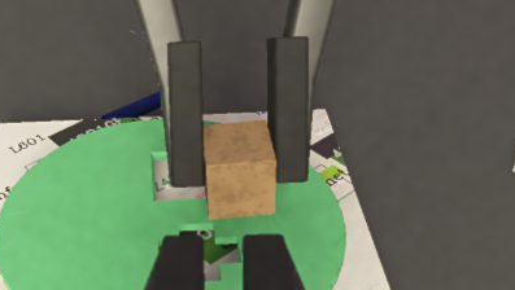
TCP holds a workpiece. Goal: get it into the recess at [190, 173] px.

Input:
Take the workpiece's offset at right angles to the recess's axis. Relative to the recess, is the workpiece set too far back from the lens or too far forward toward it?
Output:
Too far forward toward the lens, 13.6 mm.
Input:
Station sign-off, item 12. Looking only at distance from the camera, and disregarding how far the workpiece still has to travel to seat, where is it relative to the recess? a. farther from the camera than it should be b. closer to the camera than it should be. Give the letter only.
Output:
b
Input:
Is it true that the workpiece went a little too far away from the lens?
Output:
No
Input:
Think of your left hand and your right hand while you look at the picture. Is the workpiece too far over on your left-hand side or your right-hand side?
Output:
It's too far over on the right-hand side.
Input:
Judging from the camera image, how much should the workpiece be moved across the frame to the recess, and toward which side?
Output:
15.5 mm toward the left
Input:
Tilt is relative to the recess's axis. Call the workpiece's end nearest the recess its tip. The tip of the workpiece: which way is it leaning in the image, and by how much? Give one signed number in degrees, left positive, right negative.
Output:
-3.7°
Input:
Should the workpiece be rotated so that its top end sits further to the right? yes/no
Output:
yes
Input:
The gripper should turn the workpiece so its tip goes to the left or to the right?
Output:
So the tip goes to the left.
